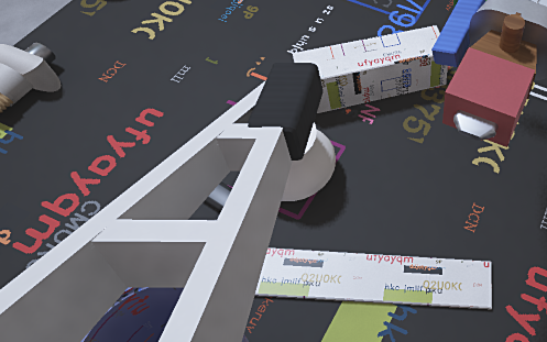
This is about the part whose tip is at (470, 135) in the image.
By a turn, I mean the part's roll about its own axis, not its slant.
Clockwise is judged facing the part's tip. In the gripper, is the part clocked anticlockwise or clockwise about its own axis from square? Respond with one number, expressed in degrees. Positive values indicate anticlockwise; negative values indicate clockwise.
-13
